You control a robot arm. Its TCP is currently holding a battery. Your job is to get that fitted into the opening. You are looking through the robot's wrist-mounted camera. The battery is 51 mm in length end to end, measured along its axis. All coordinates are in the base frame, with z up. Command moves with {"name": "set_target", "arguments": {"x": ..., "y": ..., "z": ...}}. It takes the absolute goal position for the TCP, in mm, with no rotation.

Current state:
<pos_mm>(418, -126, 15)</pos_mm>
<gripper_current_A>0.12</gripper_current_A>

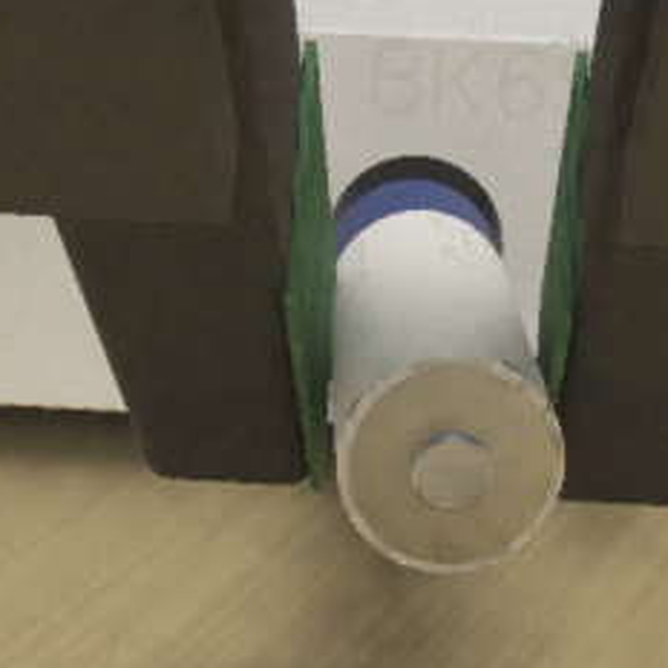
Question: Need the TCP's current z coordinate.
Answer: 15

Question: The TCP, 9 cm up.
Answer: {"name": "set_target", "arguments": {"x": 418, "y": -126, "z": 105}}

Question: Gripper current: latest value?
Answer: 0.12 A
